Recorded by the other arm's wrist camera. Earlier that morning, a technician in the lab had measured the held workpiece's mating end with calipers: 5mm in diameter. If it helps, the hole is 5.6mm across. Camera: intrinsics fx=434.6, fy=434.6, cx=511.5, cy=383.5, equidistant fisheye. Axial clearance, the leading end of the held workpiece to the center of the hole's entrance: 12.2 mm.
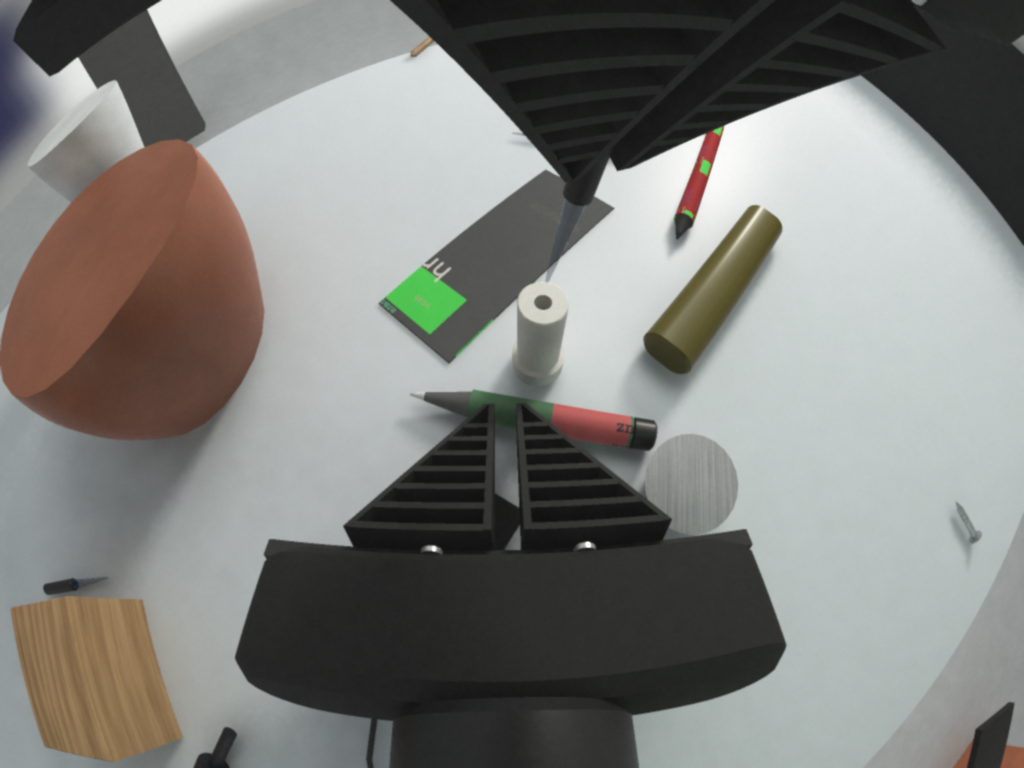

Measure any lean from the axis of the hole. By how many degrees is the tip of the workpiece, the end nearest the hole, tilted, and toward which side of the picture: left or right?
8° to the left
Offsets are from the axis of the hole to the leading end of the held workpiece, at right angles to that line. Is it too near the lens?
Yes
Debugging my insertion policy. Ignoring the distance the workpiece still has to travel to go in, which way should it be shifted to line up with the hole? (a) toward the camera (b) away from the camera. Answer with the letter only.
b
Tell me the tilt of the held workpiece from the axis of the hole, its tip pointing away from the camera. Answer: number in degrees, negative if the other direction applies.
+1
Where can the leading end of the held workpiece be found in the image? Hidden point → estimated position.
(547, 281)
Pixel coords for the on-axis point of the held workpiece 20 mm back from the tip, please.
(563, 236)
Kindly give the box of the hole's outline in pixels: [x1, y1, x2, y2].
[534, 294, 552, 309]
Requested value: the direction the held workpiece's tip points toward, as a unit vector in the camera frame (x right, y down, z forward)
[-0.13, 0.35, 0.93]
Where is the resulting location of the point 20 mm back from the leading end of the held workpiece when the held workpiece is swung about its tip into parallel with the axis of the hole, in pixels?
(551, 233)
